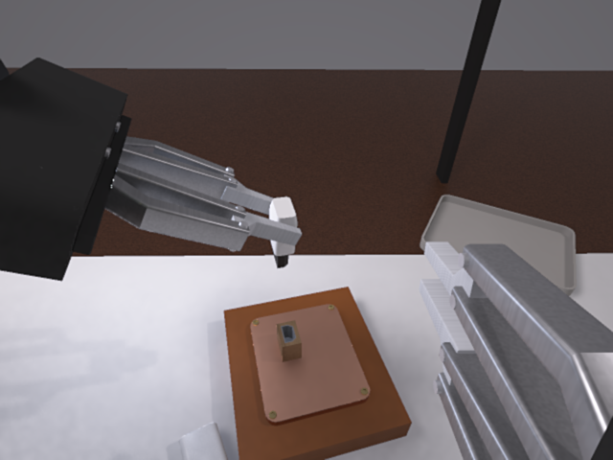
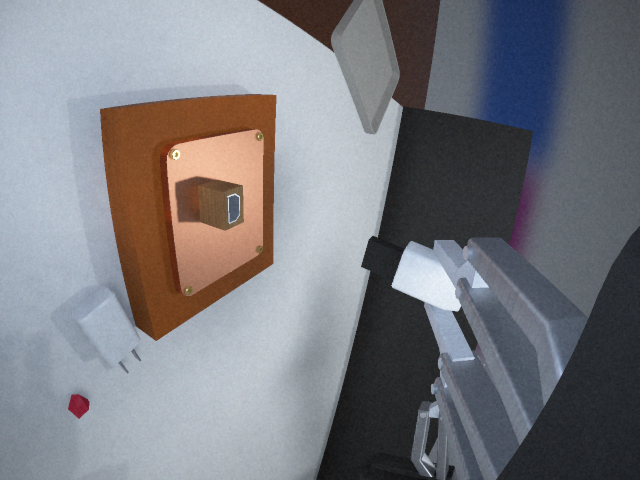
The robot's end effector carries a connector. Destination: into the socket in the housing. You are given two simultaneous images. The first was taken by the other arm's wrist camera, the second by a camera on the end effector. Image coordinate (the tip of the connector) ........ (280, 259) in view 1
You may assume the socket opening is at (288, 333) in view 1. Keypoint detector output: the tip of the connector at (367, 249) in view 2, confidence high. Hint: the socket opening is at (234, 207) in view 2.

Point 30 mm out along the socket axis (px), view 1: (287, 310)
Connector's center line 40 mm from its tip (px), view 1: (283, 218)
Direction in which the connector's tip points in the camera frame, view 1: [-0.09, 0.69, 0.72]
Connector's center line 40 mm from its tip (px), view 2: (447, 283)
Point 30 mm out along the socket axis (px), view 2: (274, 219)
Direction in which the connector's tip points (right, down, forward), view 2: [-0.87, -0.37, 0.33]
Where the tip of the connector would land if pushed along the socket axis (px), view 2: (229, 209)
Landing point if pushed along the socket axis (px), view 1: (284, 334)

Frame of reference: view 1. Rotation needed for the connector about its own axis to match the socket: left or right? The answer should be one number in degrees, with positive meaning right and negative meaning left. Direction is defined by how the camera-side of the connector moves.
-1.4

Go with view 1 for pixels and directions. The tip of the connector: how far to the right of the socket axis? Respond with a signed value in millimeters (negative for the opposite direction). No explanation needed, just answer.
-3.8

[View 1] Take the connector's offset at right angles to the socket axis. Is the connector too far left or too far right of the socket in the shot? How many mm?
Left, 3.8 mm

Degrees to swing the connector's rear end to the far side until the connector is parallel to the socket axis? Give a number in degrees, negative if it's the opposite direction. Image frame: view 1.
+7.9

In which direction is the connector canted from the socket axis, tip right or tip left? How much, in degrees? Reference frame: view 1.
Left, 4.0 degrees
